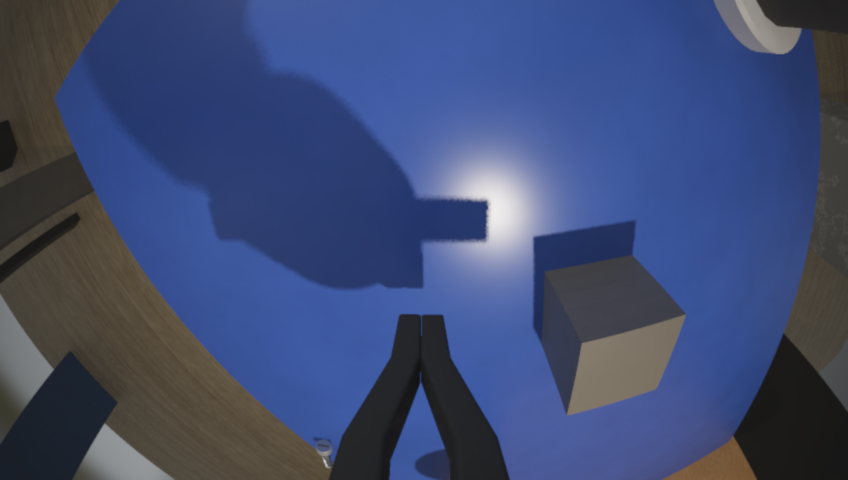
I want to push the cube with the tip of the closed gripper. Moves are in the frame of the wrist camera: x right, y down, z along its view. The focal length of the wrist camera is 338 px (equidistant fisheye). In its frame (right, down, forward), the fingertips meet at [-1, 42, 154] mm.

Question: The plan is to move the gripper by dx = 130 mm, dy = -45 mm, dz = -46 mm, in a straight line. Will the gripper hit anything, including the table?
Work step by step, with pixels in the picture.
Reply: Path of the gripper's tip: [421, 330] to [719, 232]
Height above the table: 34 mm to 54 mm
Nothing is in the way.
Answer: No

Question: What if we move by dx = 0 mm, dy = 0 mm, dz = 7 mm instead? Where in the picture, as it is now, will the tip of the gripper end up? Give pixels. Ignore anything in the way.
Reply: [421, 326]
